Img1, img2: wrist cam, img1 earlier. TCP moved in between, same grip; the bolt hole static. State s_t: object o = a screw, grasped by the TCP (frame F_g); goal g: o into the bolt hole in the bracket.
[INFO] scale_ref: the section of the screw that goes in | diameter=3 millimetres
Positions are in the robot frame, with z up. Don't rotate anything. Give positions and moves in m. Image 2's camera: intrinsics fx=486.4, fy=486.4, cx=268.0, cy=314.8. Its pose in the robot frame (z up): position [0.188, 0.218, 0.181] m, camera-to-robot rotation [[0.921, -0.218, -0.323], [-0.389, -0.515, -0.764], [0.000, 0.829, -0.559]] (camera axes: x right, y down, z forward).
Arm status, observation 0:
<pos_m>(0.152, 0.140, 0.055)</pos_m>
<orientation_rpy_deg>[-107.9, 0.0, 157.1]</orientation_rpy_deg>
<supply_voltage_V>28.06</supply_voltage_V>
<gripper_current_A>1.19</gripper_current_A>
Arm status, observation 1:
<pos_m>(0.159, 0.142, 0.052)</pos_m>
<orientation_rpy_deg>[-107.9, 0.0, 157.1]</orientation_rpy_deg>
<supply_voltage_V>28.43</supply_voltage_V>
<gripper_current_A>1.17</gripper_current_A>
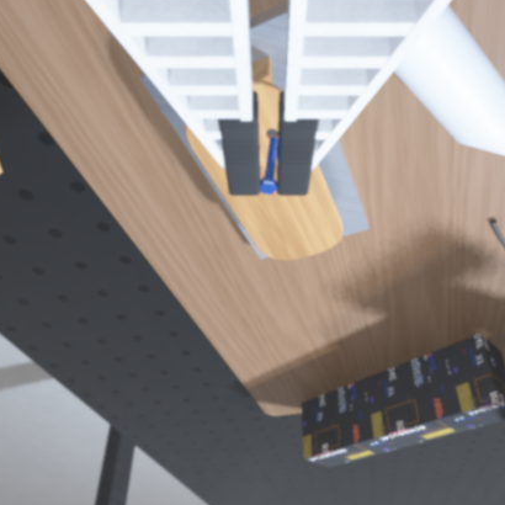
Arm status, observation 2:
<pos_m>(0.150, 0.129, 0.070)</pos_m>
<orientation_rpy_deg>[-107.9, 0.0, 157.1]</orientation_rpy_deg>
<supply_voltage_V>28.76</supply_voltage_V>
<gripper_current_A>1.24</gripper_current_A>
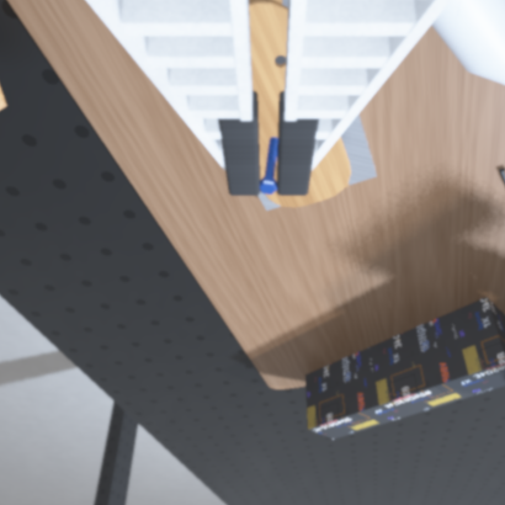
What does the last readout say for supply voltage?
28.76 V
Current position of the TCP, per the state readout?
(0.150, 0.129, 0.070)
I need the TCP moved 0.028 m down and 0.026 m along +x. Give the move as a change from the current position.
(0.026, 0.000, -0.028)
